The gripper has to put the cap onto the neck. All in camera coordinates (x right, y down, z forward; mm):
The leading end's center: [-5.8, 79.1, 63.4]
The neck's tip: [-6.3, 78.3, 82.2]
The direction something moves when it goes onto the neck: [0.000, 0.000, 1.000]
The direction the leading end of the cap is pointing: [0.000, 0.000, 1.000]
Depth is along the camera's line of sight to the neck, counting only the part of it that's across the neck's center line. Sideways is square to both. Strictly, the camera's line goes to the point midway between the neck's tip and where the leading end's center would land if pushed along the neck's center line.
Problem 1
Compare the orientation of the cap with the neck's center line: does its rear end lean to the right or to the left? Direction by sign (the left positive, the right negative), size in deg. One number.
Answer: 0.0

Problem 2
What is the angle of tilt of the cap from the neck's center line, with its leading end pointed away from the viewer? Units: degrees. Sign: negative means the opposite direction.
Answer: 0.0

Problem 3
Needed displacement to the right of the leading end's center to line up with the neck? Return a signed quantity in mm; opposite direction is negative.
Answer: -0.5

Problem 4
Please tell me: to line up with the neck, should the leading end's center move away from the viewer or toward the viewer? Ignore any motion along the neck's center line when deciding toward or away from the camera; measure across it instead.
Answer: toward
